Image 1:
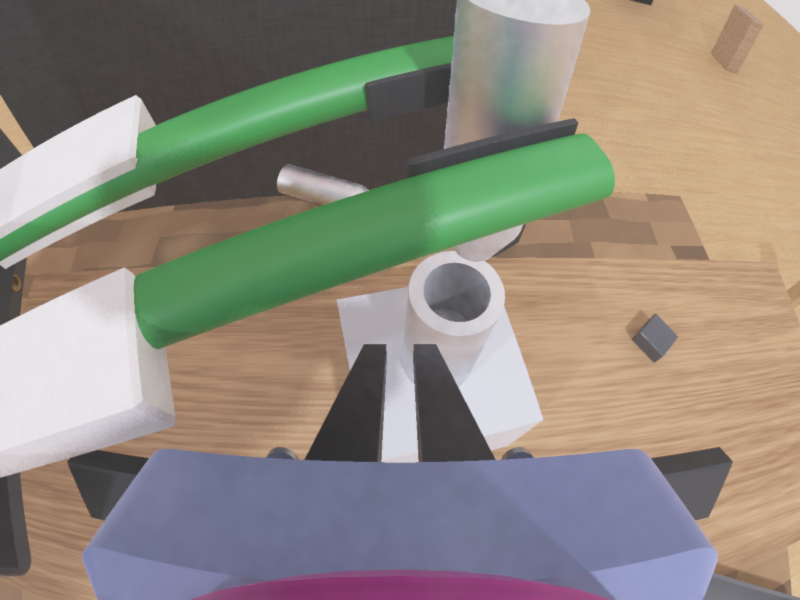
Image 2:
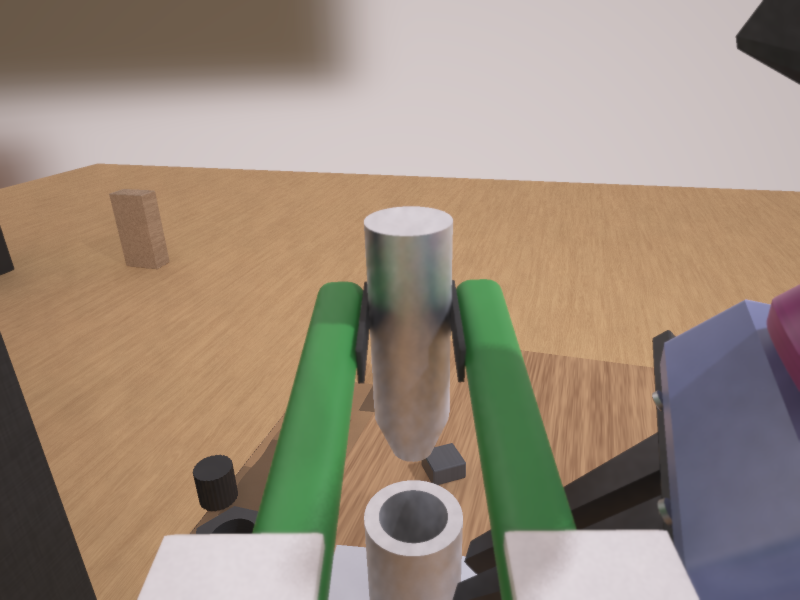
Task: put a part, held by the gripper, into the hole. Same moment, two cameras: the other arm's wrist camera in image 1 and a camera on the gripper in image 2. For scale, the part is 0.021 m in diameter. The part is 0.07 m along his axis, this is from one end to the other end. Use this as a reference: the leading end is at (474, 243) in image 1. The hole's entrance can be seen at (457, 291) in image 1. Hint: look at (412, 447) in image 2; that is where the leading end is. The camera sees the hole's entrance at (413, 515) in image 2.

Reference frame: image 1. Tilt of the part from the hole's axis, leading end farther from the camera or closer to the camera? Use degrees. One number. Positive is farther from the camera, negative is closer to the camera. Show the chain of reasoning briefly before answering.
If it were straight, the part would be seen about 37° from end-on
It's seen about 36° from end-on
Its top leans 37 - 36 = 1° closer to the camera, so its leading end points farther from the camera
Final answer: 1
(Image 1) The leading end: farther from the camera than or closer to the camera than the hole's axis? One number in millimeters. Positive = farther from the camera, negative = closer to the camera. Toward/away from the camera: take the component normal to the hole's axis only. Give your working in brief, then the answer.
Image 1: leading end at (474, 243), hole at (457, 291)
Image 2: leading end at (412, 447), hole at (413, 515)
Let g be the gap along the axis, d the offset away from image 1's camera, and s the offset to the right in image 1
s ≈ 0.8 mm
In image 1 it looks 13.6 mm out along the axis: 0.51 g + 0.86 d = 13.6
In image 2 it looks 0.1 mm across the axis (right is positive): -0.79 d + 0.61 s = 0.1
Solving: g = 25.8 mm, d = 0.5 mm
Final answer: 0.5
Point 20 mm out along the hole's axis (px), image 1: (467, 255)
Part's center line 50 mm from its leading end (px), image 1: (507, 88)
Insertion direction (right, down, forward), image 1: [-0.04, 0.48, 0.88]
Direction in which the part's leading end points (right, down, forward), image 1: [0.01, 0.47, 0.88]
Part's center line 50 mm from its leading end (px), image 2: (409, 294)
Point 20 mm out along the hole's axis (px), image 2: (412, 464)
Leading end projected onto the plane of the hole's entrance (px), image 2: (413, 513)
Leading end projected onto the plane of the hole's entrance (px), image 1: (460, 290)
